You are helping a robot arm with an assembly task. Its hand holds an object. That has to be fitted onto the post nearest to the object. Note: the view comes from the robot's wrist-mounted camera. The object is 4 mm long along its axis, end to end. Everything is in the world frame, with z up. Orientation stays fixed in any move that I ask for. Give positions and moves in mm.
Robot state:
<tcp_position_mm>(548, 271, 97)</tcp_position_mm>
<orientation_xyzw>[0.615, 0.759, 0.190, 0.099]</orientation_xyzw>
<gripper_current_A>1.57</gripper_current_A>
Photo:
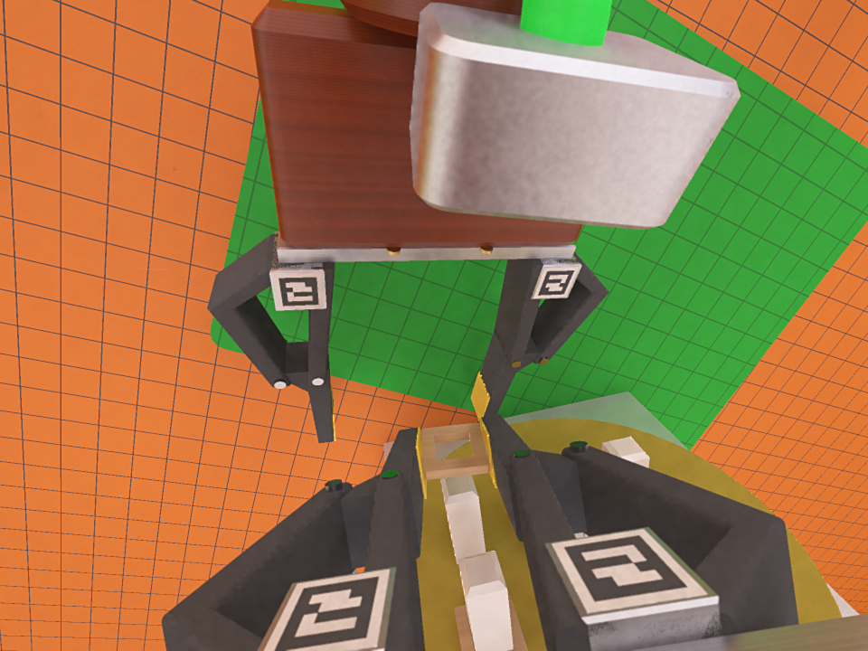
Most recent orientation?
[0.615, 0.759, 0.190, 0.099]
